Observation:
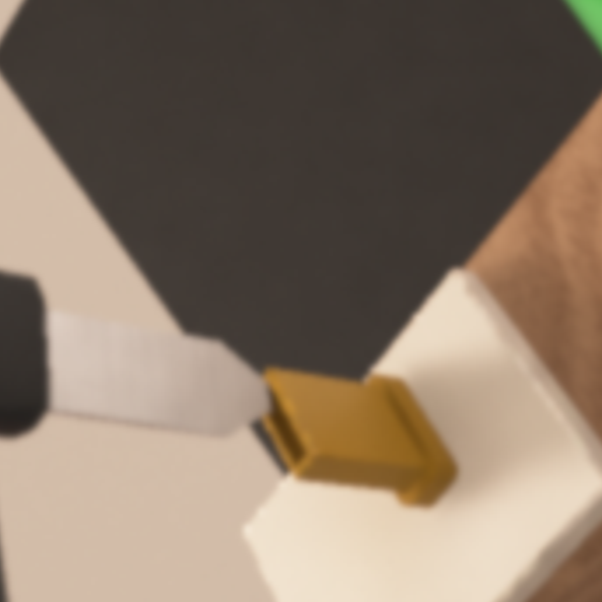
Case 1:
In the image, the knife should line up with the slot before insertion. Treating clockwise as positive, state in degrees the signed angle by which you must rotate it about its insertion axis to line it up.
-26°
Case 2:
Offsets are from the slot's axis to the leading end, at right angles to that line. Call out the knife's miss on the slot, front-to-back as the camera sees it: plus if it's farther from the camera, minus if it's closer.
-22.4 mm
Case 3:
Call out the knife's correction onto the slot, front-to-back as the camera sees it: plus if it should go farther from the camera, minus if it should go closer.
+22.4 mm
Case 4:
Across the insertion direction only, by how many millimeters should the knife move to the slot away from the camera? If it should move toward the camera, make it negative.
+22.4 mm
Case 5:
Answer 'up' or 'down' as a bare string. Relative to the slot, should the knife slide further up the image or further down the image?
down
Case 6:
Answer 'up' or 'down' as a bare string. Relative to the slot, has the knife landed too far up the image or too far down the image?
up
